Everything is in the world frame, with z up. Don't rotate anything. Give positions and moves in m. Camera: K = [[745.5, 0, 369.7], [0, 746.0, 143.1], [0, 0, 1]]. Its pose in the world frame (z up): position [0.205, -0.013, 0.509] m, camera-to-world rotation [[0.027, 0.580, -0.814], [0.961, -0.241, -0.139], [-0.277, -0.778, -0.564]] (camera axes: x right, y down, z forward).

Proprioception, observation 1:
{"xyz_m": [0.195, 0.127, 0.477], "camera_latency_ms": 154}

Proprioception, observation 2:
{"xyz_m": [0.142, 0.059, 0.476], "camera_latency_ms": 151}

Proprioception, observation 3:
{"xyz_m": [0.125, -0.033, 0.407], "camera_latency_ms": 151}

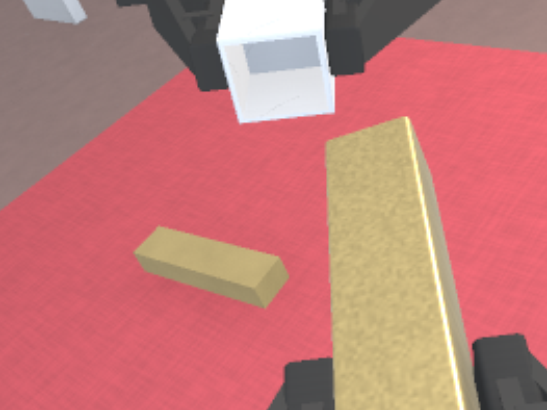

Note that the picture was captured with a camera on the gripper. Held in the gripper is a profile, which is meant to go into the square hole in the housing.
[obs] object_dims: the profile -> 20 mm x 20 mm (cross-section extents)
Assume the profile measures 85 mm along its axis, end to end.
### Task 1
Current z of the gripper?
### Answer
0.407

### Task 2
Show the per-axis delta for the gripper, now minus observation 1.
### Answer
[-0.070, -0.160, -0.070]

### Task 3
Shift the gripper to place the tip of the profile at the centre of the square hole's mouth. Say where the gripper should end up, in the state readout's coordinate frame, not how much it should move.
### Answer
[0.109, -0.052, 0.426]
